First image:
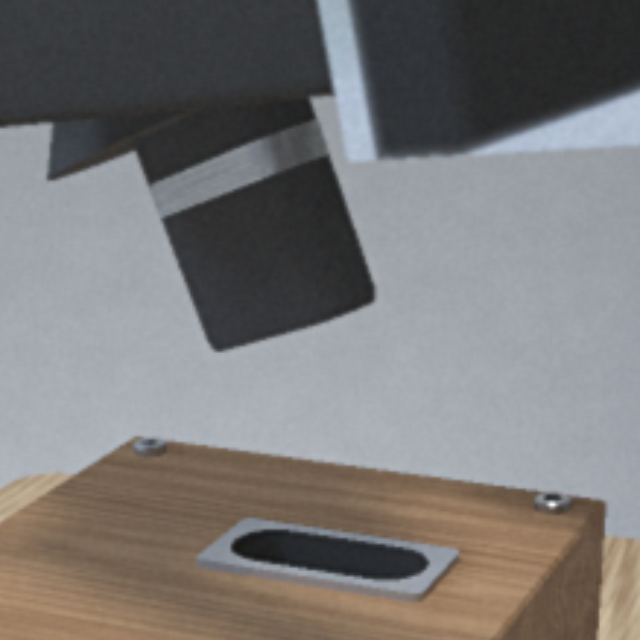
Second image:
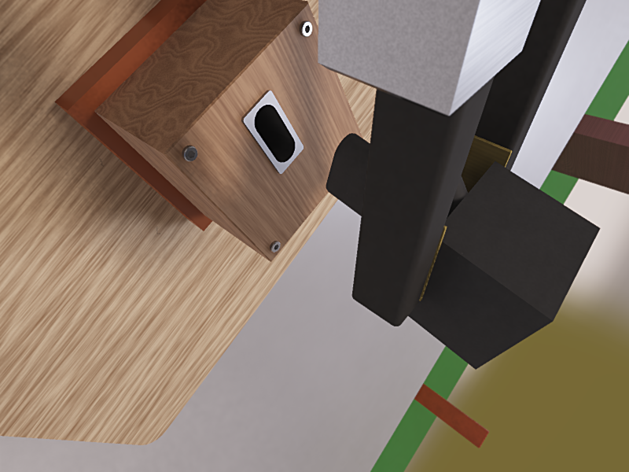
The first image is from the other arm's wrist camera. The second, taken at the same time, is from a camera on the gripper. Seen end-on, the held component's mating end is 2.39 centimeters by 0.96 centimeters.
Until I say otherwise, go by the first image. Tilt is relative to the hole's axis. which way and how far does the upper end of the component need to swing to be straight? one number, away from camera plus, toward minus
-11.4°
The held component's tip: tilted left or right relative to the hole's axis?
Right
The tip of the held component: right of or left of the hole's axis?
Left
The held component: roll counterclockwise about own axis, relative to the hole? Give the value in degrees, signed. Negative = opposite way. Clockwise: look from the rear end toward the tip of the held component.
-20.9
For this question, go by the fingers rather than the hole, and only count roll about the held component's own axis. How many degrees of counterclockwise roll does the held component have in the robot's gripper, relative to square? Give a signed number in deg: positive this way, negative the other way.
0.4
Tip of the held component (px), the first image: (293, 327)
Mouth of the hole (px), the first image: (328, 554)
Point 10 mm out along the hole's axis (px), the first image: (326, 472)
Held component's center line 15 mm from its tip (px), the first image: (243, 189)
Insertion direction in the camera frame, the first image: [0.00, 0.87, 0.50]
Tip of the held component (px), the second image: (339, 162)
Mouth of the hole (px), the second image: (276, 135)
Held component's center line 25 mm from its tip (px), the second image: (405, 209)
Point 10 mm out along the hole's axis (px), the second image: (295, 143)
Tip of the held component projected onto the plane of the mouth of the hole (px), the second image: (282, 138)
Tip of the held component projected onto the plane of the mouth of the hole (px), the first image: (300, 554)
